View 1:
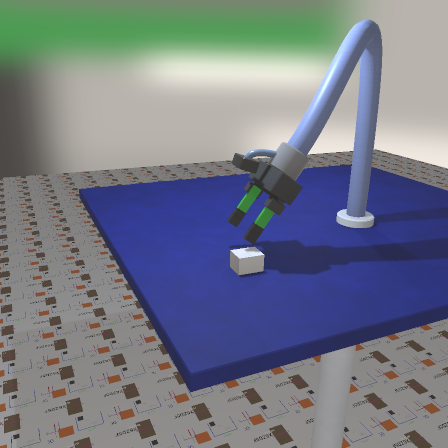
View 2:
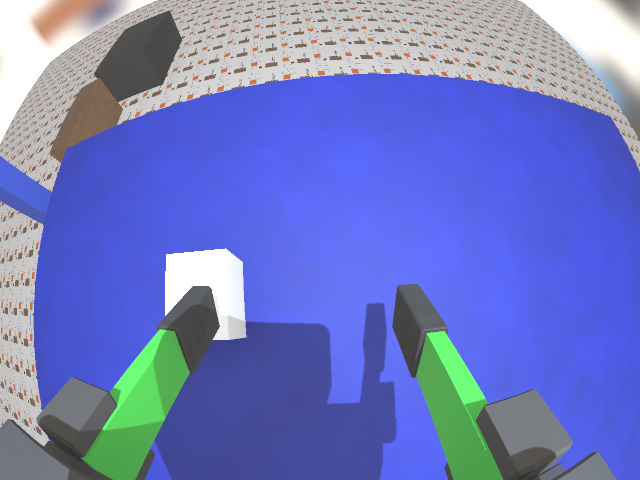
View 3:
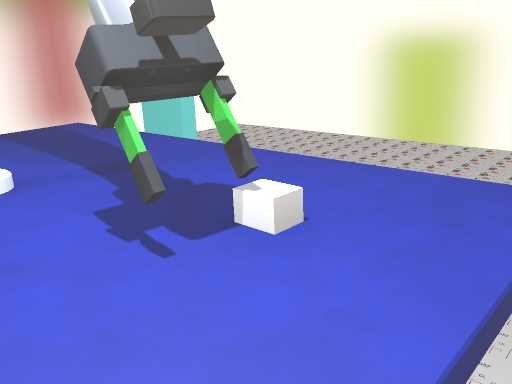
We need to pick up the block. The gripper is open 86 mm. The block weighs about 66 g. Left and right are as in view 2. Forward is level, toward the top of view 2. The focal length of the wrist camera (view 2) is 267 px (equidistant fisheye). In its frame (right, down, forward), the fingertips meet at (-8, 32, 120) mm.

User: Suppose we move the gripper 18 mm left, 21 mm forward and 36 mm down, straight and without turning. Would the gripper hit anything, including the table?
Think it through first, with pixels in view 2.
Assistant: Path of the gripper's tip: (302, 310) to (279, 277)
Height above the table: 51 mm to 15 mm
After 13 mm, a finger hits the block at (216, 315).
Answer: Yes
